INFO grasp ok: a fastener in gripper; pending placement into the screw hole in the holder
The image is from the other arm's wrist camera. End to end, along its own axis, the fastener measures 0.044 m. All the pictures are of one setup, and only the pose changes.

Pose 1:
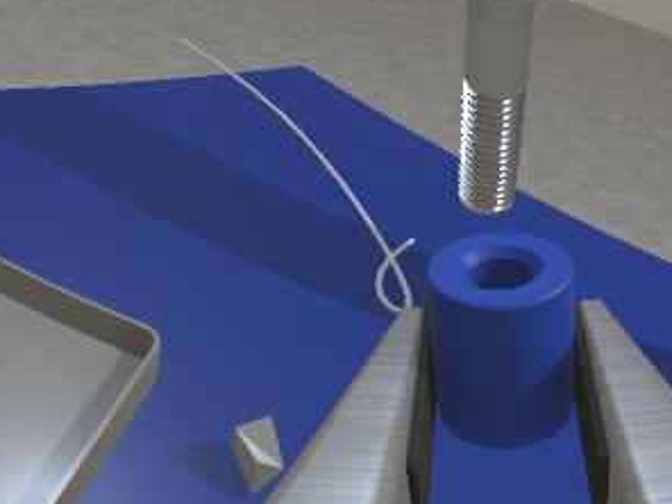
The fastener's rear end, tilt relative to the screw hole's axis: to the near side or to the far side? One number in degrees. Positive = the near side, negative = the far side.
18
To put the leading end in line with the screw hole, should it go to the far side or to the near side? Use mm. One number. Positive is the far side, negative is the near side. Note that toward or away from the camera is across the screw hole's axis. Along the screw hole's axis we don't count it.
-1.7
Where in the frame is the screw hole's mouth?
(500, 266)

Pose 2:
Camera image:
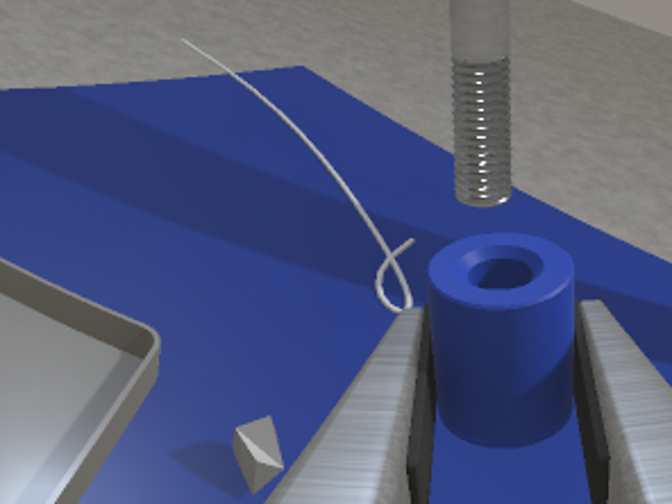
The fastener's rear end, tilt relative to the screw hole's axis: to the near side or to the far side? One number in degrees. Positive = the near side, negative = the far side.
0
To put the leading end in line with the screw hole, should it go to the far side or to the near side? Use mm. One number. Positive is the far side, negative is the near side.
-2.2
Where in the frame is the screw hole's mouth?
(500, 266)

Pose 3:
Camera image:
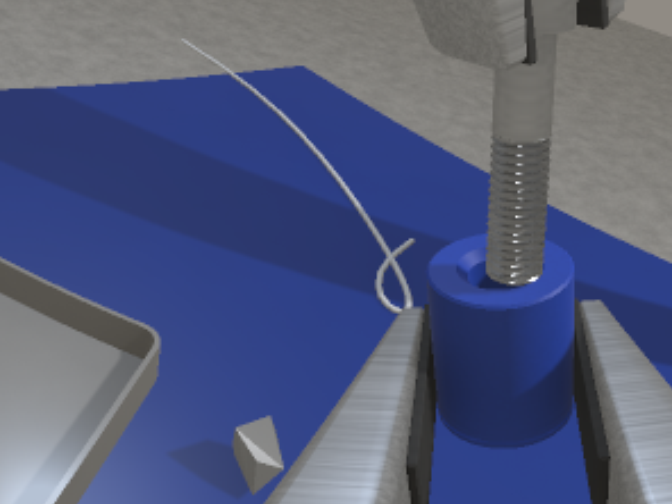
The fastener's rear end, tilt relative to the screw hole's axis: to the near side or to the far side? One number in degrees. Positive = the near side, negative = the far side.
-3
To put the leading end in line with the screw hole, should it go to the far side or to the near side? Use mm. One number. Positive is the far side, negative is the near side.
2.9
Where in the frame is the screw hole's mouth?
(500, 266)

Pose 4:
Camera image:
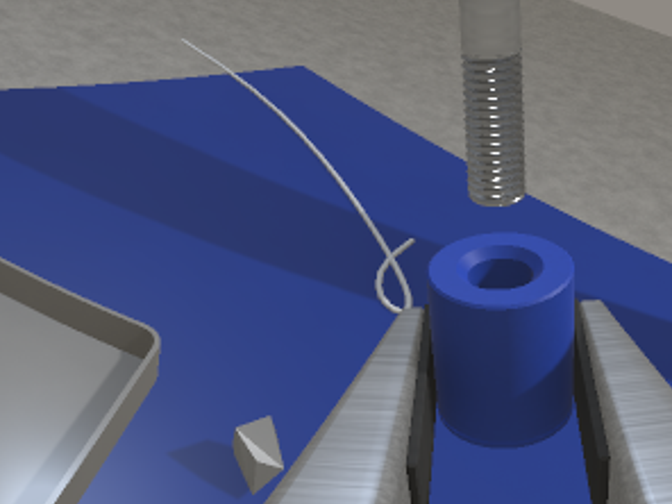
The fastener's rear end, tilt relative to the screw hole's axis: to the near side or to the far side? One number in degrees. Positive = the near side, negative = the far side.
0
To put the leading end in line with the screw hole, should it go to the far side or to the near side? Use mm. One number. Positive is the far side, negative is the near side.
0.0
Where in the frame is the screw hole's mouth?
(500, 266)

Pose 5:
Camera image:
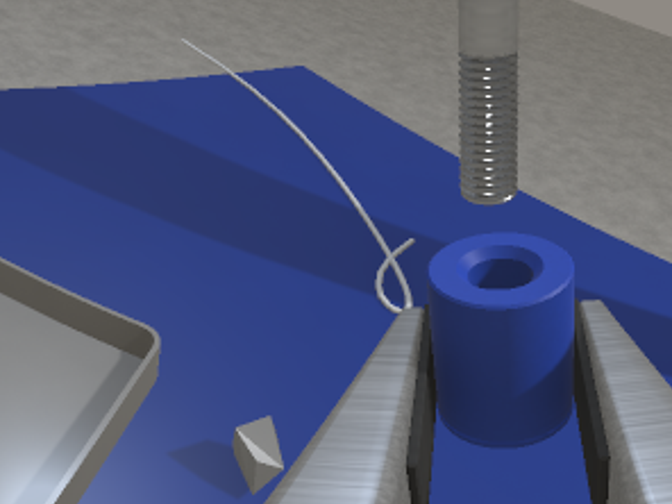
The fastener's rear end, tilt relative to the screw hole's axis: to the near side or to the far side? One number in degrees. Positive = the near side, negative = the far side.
0
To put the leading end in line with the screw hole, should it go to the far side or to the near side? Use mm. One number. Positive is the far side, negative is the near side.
-0.9
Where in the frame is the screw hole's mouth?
(500, 266)

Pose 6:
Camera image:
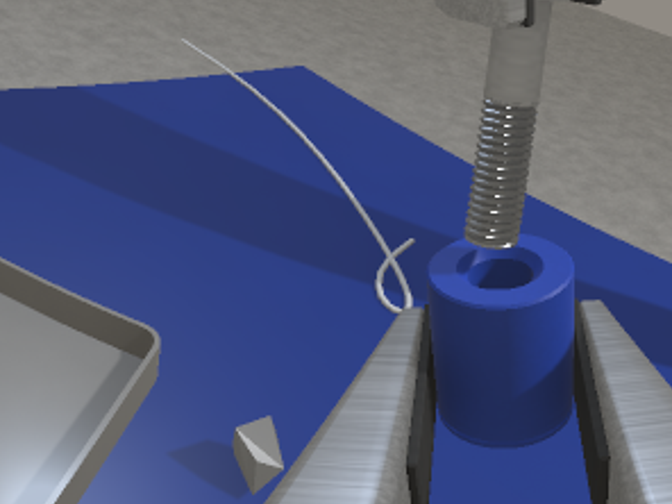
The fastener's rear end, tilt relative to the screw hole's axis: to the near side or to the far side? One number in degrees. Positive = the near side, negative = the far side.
-9
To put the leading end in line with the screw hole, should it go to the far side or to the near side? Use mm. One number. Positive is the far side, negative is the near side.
-2.3
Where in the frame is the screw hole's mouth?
(500, 266)

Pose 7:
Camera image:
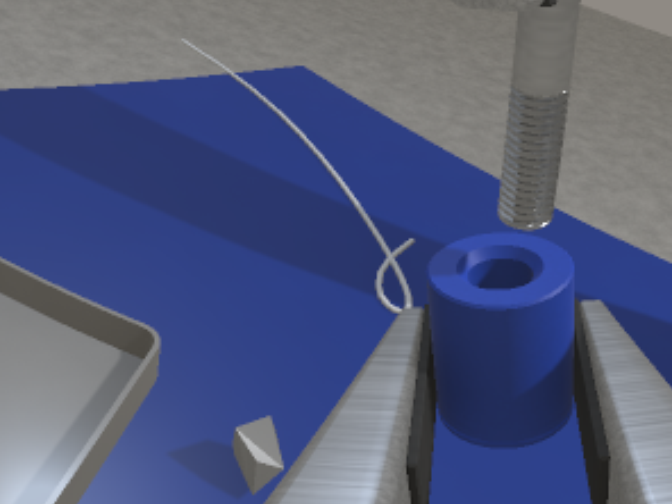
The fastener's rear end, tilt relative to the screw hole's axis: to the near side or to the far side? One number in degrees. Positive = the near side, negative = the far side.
6
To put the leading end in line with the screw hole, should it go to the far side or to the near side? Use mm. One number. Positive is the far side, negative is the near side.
-2.5
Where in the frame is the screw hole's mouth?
(500, 266)

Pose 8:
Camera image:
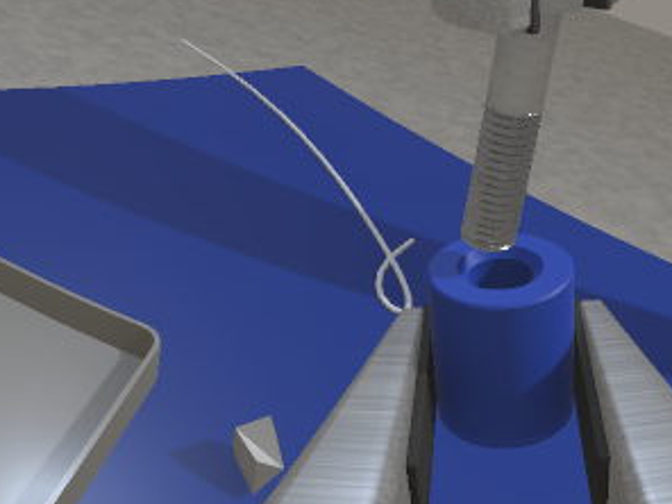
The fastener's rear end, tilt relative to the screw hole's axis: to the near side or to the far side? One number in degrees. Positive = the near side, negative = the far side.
1
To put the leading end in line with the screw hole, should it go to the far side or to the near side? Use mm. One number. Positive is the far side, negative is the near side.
-1.4
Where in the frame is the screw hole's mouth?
(500, 266)
